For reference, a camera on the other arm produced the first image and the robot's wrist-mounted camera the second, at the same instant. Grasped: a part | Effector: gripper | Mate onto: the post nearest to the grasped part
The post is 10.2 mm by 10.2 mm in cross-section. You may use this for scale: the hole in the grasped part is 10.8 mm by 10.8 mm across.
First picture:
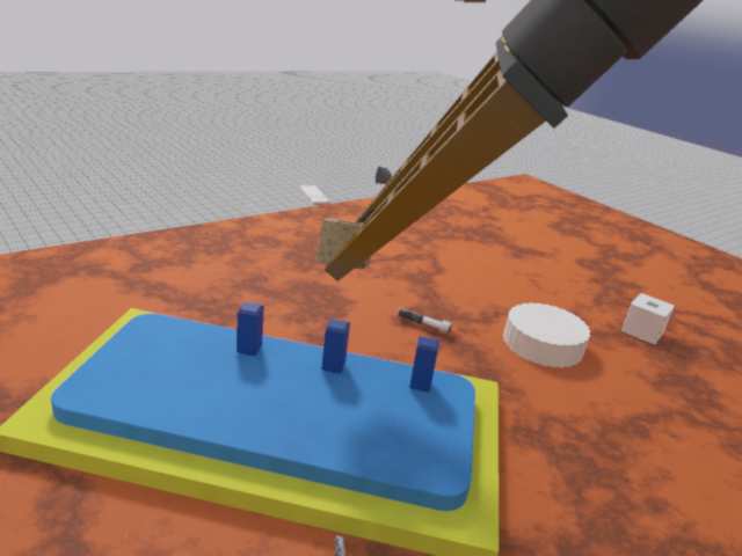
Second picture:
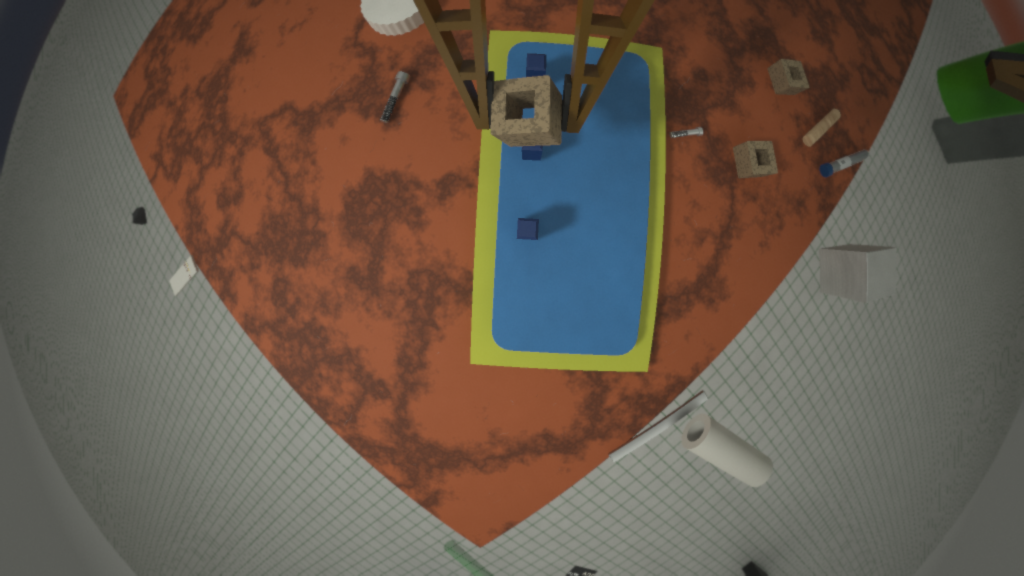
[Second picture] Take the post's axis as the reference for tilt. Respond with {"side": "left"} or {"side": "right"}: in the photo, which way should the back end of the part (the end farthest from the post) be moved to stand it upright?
{"side": "right"}
